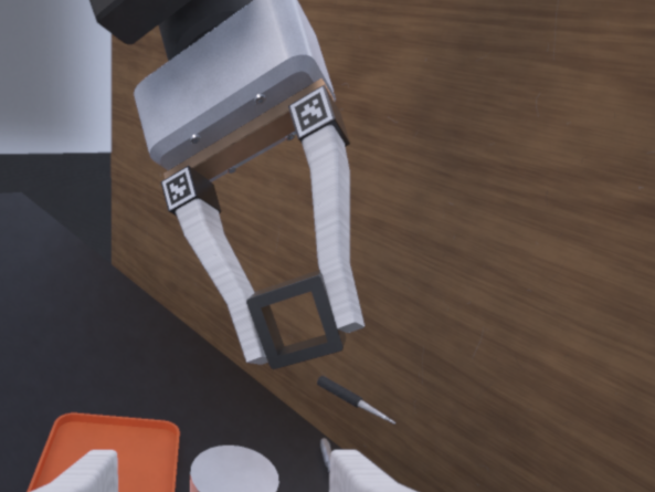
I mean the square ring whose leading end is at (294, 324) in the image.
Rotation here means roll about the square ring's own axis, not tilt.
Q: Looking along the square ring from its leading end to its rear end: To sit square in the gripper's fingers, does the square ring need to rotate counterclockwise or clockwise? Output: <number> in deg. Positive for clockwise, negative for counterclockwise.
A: -5
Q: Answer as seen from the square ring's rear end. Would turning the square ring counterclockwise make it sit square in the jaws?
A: No
